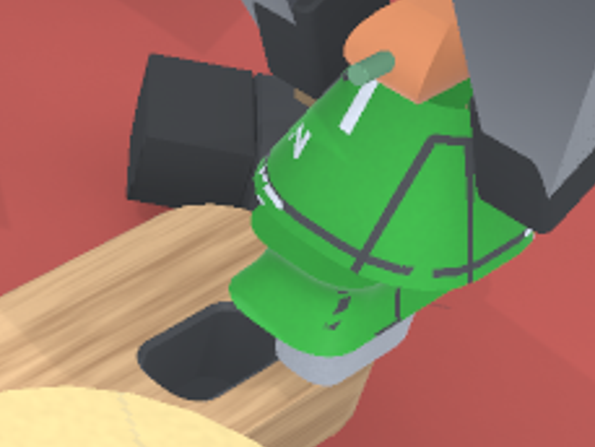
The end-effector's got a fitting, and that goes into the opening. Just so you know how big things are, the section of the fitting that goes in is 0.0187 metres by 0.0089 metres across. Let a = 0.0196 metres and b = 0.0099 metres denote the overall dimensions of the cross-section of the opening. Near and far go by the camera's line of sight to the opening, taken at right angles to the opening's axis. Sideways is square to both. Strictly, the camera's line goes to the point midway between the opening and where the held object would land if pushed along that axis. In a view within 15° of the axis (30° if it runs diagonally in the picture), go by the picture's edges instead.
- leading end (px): (339, 344)
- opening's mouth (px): (214, 349)
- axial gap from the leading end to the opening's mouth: 0.17 cm
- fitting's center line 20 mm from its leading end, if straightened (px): (386, 219)
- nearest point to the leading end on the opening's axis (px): (217, 339)
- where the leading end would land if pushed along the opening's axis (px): (335, 354)
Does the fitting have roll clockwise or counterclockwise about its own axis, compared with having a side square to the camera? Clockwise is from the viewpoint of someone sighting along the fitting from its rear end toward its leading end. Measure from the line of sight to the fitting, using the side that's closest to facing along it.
clockwise
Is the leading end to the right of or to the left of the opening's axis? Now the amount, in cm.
1.35 cm right
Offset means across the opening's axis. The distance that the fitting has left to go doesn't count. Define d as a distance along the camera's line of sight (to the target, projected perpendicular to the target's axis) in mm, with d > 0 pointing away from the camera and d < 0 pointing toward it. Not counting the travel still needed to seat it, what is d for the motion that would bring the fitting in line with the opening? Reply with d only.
-7.0
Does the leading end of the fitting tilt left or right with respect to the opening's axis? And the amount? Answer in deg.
0.0 degrees
